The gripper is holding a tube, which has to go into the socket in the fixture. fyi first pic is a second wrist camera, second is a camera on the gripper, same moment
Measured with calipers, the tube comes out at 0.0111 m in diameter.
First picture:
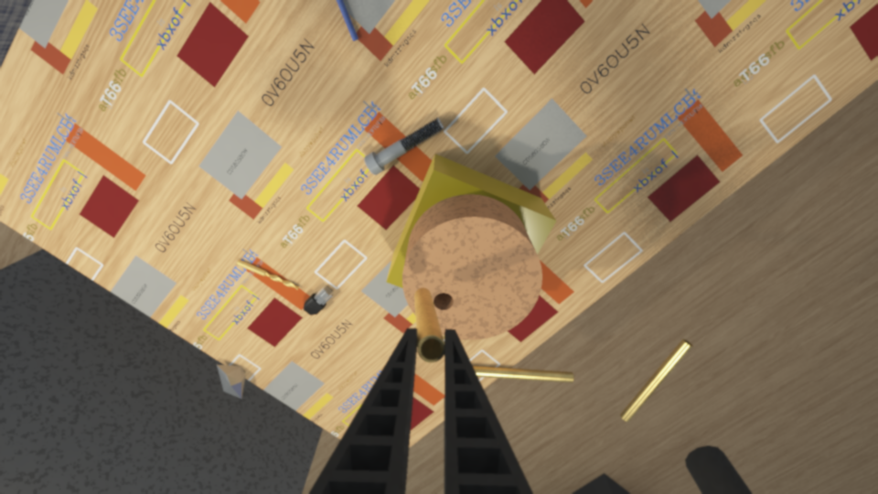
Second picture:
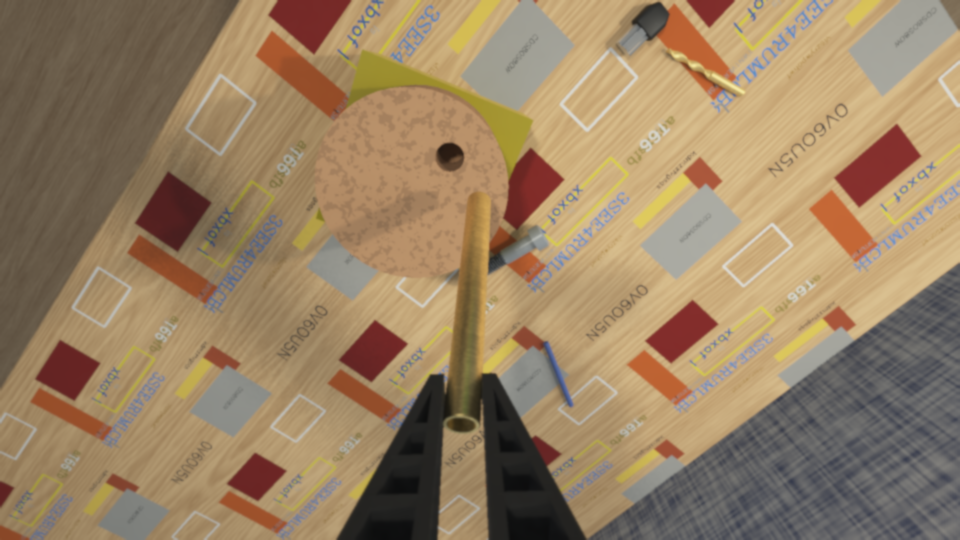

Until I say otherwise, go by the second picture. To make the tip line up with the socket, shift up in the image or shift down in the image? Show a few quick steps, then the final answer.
Tip at (479, 201), socket at (449, 157)
Gap along the axis ≈ 21.8 mm
Pushed straight in, it lands at (478, 190)
Its miss has a component of 33.8 px down in the image
Scale that way ≈ 1.99 px/mm
Offset = 33.8 / 1.99 = 17.0 mm
Answer: up

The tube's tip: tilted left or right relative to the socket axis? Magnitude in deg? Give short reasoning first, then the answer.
Tip at (479, 201)
50 mm back along its center line: (473, 275)
If it were straight, that would be at (482, 235)
The difference has a component of 9.1 px left
At about 2.65 px/mm, that's 9.1 / 2.65 = 3.4 mm
Its back end leans asin(3.4 / 50) = 4° that way, so its tip points right
Answer: right, 4°

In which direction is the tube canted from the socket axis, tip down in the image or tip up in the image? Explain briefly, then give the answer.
Tip at (479, 201)
50 mm back along its center line: (473, 275)
If it were straight, that would be at (482, 235)
The difference has a component of 42.8 px down in the image
At about 2.47 px/mm, that's 42.8 / 2.47 = 17.3 mm
Its back end leans asin(17.3 / 50) = 20° that way, so its tip points up in the image
Answer: up
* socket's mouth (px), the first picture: (443, 301)
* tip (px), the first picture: (422, 296)
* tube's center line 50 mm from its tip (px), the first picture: (425, 313)
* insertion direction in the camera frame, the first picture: [0.02, -0.40, 0.91]
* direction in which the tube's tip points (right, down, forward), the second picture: [0.05, -0.67, 0.74]
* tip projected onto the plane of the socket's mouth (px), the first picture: (424, 280)
